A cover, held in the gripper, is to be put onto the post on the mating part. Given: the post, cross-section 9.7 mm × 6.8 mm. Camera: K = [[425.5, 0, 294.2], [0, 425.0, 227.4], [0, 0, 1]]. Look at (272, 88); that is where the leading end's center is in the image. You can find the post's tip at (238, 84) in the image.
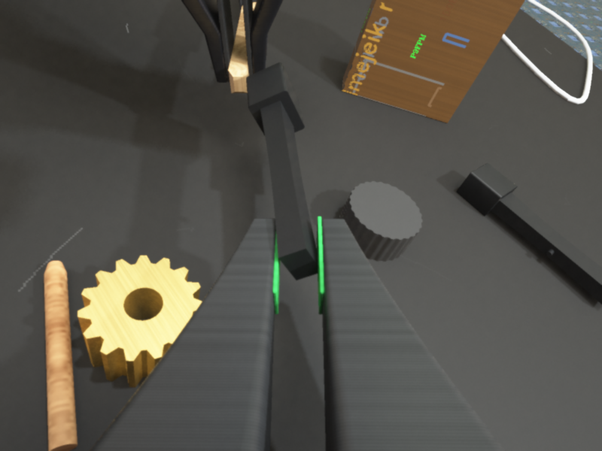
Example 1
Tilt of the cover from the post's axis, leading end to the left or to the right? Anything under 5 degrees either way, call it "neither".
left

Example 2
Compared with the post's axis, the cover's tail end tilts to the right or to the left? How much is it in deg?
8 degrees right

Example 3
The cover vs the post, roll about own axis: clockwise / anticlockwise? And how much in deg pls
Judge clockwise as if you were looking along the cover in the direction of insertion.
22 degrees anticlockwise

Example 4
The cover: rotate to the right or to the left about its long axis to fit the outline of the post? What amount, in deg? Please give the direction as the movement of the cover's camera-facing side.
22 degrees right

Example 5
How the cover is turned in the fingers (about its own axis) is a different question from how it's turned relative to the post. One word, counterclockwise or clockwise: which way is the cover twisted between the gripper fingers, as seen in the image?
counterclockwise

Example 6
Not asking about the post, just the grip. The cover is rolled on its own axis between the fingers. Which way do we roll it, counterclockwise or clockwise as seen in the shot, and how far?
Clockwise, 22°

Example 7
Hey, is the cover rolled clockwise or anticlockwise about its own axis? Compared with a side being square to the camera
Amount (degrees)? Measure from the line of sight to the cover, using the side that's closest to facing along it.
16 degrees anticlockwise
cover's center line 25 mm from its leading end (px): (279, 129)
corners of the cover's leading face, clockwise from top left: (244, 77), (281, 60), (298, 98), (265, 113)
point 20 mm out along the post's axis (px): (233, 115)
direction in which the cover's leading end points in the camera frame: [-0.12, -0.76, 0.64]
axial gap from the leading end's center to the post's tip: 2 mm
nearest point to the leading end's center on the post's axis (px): (238, 86)
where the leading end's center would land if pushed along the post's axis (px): (272, 85)
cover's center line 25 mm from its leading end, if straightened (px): (269, 128)
